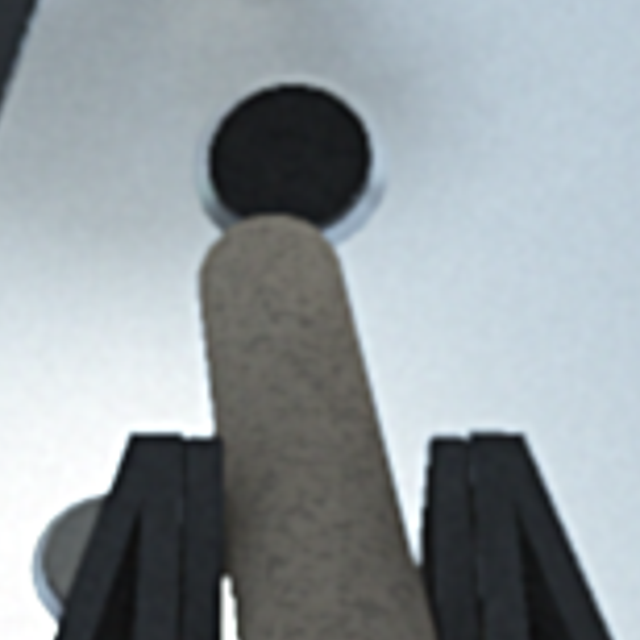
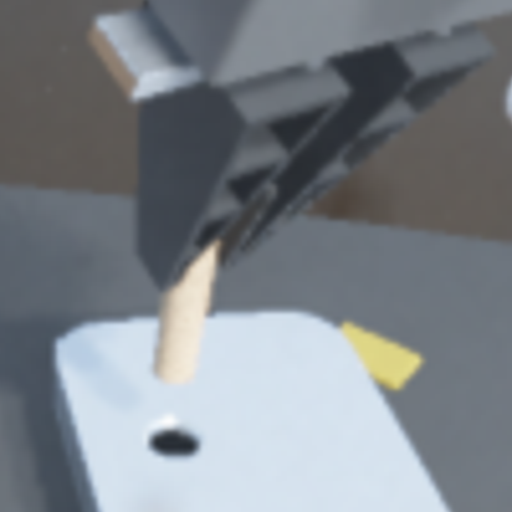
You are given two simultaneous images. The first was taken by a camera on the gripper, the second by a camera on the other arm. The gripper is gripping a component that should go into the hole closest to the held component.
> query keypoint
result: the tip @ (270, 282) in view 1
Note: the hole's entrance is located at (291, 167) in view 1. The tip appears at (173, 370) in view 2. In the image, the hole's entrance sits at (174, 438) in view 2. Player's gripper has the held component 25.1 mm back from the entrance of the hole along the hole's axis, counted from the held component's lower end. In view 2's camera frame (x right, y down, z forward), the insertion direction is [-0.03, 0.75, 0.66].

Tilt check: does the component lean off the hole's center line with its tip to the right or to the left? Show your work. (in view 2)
Tip at (173, 370)
30 mm back along its center line: (187, 277)
If it were straight, that would be at (184, 275)
The difference has a component of 3.6 px to the right
At about 3.99 px/mm, that's 3.6 / 3.99 = 0.9 mm
Its tail end leans asin(0.9 / 30) = 2° that way, so its tip points to the left
Final answer: Left
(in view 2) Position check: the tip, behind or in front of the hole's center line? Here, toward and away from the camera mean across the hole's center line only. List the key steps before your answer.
View 2: tip at (173, 370), hole at (174, 438)
View 1: tip at (270, 282), hole at (291, 167)
Let g be the gap along the axis, d the offset away from view 2's camera, and s the offset to the right in view 2
s ≈ -2.6 mm
In view 2 it looks 17.7 mm out along the axis: 0.77 g + 0.64 d = 17.7
In view 1 it looks 8.5 mm out along the axis: 0.36 g - 0.57 d + 0.74 s = 8.5
Solving: g = 25.0 mm, d = -2.5 mm
Final answer: In front
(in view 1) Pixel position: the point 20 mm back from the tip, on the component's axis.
(292, 406)
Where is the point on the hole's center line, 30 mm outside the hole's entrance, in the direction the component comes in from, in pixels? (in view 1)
(322, 304)
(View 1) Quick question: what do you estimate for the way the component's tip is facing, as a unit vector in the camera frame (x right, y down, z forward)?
[-0.02, -0.42, 0.91]
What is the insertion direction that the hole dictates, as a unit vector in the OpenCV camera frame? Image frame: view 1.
[-0.01, -0.38, 0.92]
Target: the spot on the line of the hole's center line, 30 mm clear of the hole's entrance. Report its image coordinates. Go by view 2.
(185, 351)
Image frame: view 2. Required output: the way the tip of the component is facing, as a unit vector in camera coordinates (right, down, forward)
[-0.06, 0.73, 0.68]
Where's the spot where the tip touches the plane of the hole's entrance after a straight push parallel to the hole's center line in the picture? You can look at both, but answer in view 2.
(164, 442)
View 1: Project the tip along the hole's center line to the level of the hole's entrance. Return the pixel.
(250, 170)
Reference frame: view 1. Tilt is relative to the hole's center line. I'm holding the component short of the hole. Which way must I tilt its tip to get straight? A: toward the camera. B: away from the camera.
B
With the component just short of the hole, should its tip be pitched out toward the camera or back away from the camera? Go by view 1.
Back away from the camera
